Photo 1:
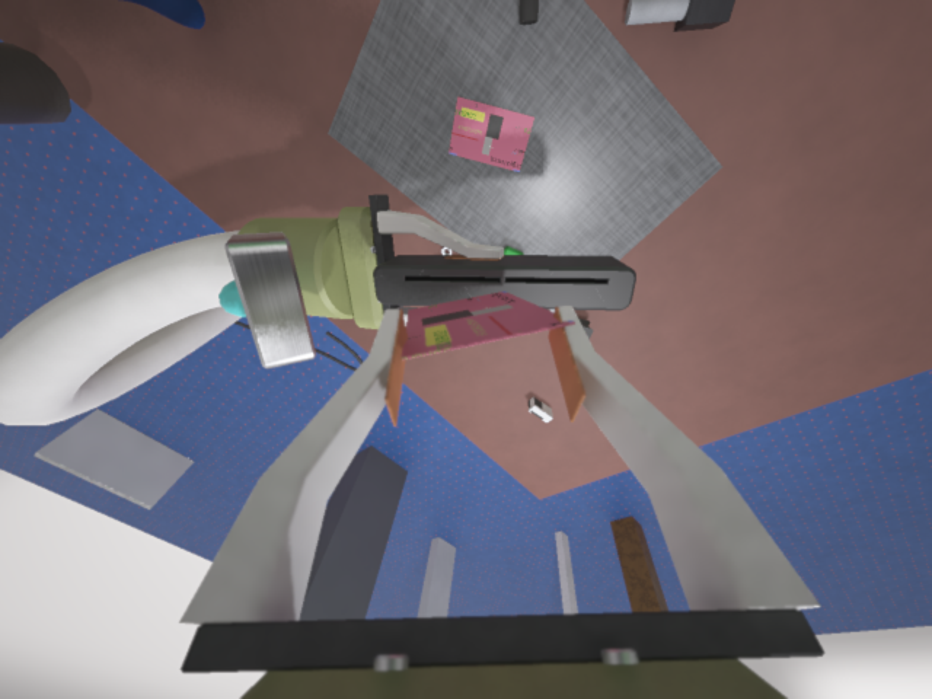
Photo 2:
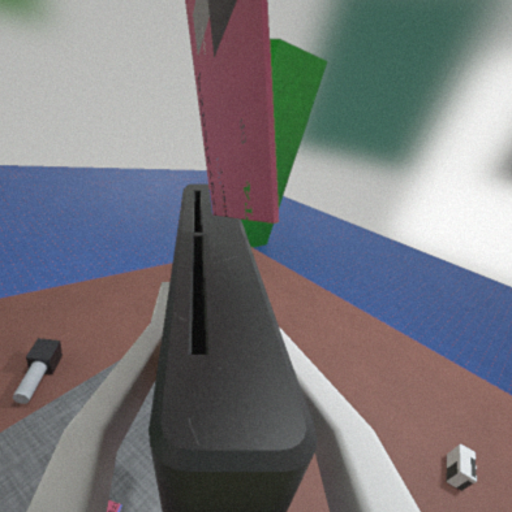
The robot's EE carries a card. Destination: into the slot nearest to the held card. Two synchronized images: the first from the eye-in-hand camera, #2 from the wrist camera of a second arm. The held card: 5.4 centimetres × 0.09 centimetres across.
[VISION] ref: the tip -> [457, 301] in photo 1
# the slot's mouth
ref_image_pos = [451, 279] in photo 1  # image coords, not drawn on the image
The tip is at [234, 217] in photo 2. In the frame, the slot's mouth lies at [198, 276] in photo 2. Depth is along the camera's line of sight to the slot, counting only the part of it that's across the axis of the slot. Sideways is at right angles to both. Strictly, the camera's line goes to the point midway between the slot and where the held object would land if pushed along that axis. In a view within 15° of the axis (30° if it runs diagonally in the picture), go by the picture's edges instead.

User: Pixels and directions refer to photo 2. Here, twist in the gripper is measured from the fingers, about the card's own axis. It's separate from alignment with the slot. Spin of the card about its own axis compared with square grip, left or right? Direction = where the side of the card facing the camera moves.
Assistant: right
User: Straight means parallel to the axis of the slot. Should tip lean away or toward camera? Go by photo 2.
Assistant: away
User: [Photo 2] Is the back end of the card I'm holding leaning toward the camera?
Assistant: No.
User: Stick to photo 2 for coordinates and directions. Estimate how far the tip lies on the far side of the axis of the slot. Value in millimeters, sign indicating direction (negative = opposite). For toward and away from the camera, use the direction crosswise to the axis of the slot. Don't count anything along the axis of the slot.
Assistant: 5.8
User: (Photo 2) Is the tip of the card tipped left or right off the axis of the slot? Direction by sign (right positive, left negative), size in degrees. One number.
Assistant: 10
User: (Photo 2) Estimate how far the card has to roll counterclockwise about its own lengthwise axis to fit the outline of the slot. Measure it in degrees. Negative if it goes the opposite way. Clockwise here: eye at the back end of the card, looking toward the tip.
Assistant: -9
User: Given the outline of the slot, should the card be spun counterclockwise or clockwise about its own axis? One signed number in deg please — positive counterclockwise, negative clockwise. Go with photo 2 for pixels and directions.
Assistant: -9
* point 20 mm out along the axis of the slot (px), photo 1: [445, 288]
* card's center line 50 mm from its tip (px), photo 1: [471, 318]
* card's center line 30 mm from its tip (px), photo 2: [218, 70]
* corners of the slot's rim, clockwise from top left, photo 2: [193, 235], [202, 235], [206, 352], [191, 352]
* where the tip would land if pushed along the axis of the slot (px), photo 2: [230, 267]
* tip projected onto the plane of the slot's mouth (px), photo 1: [460, 294]
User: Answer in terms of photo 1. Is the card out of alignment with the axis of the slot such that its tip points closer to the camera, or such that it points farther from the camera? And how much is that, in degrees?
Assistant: farther, 16°
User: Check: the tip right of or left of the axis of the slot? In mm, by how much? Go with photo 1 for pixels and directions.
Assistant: right, 9.1 mm
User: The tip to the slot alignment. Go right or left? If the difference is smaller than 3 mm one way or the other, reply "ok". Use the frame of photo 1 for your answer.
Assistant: left
